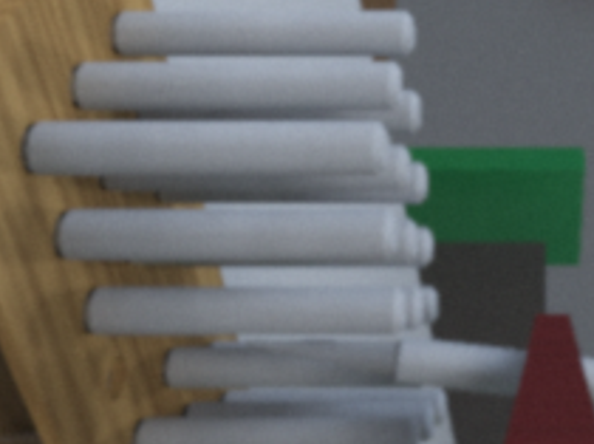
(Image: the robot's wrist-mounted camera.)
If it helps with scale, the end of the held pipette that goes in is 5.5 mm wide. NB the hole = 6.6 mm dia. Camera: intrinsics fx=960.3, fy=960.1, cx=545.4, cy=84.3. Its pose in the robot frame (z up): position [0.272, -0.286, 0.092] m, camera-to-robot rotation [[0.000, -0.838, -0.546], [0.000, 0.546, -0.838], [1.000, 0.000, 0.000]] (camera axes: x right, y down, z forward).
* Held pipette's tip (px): (247, 342)
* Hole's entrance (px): (117, 378)
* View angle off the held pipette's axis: 79°
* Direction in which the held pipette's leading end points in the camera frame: [-0.99, -0.13, -0.07]
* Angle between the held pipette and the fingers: 90°
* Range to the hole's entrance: 16.8 cm
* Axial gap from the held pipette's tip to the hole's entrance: 19.4 mm
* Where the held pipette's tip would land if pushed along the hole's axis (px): (122, 342)

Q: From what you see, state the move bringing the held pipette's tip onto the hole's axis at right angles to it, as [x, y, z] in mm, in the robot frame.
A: [-3.1, 4.4, 0.0]

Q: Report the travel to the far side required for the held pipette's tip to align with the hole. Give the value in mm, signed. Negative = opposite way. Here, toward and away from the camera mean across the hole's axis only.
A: -0.5

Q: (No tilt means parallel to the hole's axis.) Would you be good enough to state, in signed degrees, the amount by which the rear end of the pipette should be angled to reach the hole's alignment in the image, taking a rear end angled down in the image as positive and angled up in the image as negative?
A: -6°

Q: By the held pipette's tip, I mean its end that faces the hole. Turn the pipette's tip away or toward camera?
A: away

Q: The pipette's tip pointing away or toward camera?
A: toward

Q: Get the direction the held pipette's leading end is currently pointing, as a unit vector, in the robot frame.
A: [0.15, -0.01, -0.99]

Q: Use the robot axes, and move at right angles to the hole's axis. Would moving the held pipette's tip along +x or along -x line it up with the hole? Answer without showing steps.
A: -x
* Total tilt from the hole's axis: 9°
